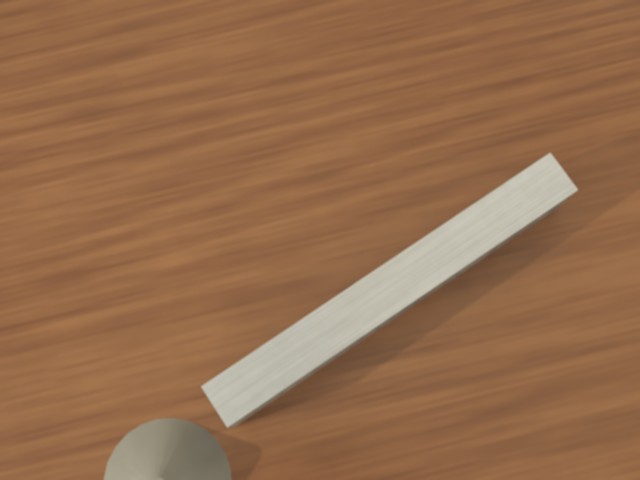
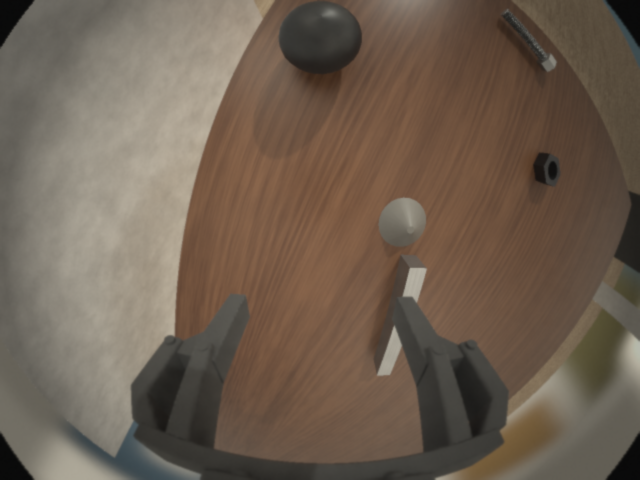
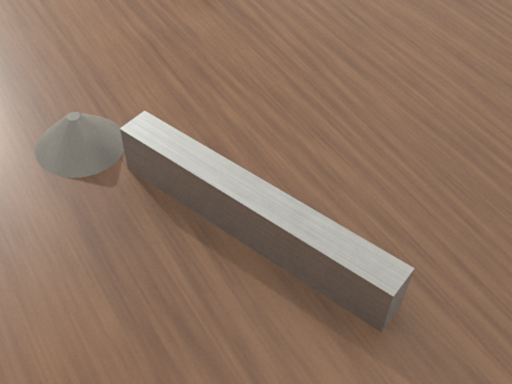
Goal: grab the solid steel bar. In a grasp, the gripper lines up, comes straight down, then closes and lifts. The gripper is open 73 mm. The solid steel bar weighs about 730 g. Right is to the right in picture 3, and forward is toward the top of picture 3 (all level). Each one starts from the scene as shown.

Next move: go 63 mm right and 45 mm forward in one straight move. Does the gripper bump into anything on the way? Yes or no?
No

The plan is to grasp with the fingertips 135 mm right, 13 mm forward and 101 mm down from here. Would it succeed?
Yes.

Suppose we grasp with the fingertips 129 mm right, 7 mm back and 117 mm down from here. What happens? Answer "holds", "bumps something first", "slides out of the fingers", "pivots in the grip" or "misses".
holds

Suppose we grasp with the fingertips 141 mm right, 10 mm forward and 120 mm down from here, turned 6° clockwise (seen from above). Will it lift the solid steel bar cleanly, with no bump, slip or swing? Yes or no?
Yes

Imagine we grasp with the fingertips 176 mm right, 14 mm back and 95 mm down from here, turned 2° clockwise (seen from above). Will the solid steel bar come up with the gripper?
No

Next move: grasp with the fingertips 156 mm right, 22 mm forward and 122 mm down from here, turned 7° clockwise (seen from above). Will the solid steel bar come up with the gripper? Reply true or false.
true

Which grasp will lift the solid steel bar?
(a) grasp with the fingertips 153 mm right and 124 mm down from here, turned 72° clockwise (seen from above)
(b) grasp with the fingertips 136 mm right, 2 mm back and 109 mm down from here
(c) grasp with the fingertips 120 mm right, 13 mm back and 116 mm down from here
(b)

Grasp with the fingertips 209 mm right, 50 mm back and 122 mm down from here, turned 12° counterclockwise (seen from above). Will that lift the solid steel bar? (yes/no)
no

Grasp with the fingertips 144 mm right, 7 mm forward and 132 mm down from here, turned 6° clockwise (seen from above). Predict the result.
A finger hits the table on the way in.
